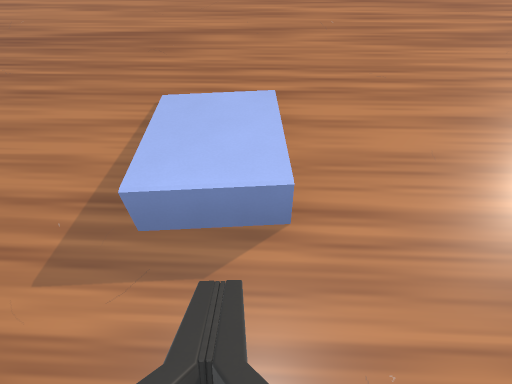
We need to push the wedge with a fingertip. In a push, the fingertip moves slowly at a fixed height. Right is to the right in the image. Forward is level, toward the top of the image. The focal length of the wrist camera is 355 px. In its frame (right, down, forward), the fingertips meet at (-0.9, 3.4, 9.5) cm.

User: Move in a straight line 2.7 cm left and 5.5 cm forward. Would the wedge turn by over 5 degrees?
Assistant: Yes

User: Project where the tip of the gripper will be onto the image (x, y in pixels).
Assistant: (156, 168)

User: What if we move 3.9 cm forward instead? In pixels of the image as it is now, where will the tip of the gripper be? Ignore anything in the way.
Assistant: (229, 202)

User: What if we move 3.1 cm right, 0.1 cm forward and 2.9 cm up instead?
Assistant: (360, 263)
